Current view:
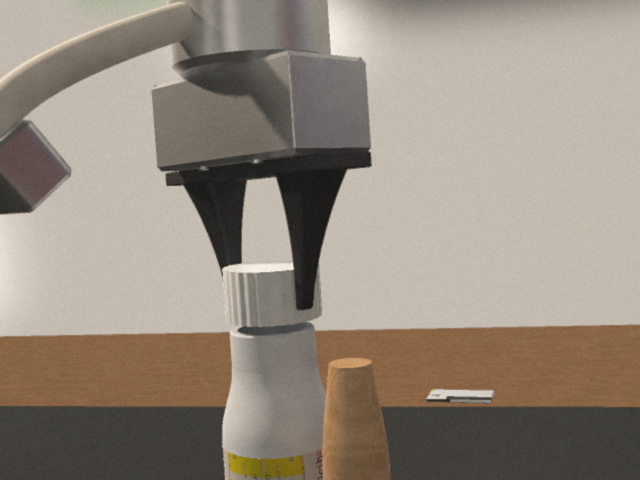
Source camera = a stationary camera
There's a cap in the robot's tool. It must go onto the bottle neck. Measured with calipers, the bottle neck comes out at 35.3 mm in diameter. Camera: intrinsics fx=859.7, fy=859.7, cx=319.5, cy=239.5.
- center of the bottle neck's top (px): x=272, y=327
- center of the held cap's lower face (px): x=274, y=317
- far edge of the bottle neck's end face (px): x=271, y=320
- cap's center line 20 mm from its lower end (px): x=271, y=269
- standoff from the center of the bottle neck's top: 4.2 mm
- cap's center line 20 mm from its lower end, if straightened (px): x=271, y=269
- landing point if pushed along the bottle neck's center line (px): x=274, y=327

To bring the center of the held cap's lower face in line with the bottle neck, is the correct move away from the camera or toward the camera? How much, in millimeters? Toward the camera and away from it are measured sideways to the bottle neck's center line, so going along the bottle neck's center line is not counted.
Hard to tell from this view: probably between 8.0 mm toward and 2.0 mm away. A closer look or another angle would help.
